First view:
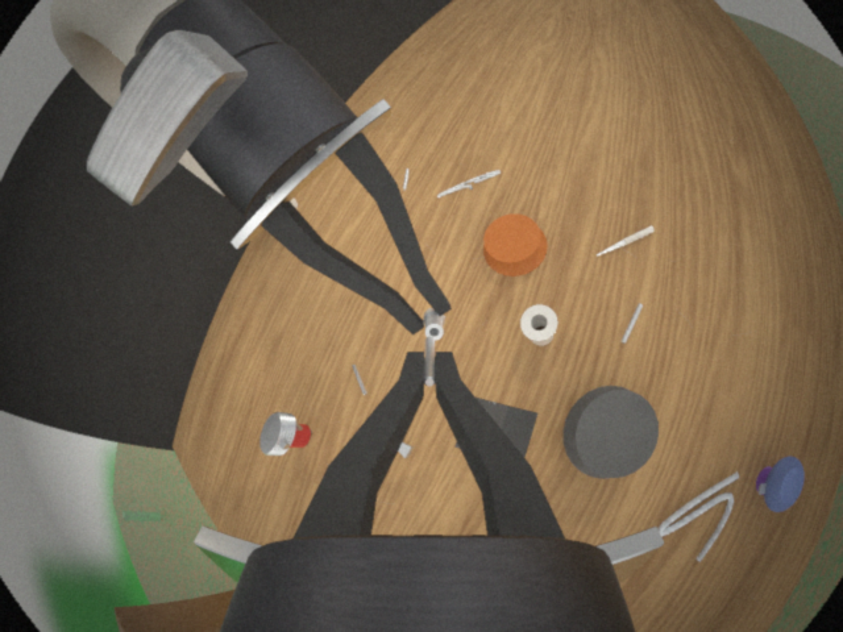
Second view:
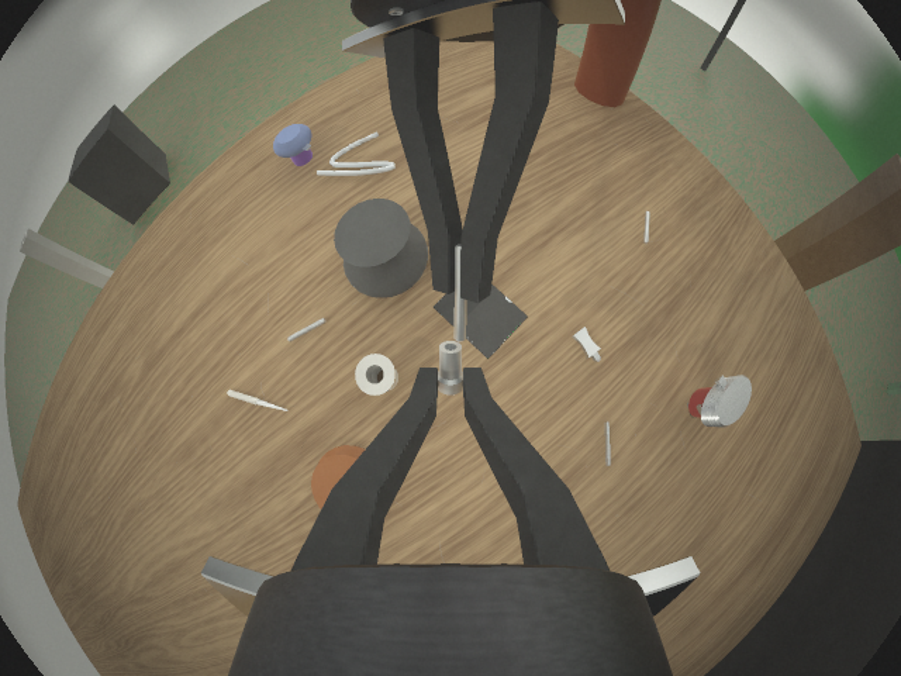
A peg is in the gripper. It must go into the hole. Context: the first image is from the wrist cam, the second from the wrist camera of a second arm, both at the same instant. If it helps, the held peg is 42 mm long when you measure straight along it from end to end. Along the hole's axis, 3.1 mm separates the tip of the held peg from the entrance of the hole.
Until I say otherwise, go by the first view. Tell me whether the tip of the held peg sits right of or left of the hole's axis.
left

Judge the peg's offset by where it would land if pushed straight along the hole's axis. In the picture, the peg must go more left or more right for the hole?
More right

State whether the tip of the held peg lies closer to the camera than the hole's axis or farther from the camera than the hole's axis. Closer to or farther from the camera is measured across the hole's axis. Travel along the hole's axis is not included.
farther

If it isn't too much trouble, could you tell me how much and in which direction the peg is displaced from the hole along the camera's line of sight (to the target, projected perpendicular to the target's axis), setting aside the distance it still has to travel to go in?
3.4 mm away from the camera
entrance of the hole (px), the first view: (434, 332)
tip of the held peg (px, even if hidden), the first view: (429, 340)
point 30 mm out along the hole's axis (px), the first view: (435, 358)
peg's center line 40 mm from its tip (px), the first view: (429, 379)
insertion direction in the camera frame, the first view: [0.02, -0.36, 0.93]
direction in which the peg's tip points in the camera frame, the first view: [0.02, -0.36, 0.93]
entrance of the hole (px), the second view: (450, 346)
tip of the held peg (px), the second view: (460, 339)
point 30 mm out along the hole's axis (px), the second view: (450, 283)
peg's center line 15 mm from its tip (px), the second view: (460, 308)
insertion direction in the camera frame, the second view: [0.00, 0.85, 0.52]
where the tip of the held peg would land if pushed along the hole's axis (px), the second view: (459, 345)
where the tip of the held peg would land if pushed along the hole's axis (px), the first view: (429, 337)
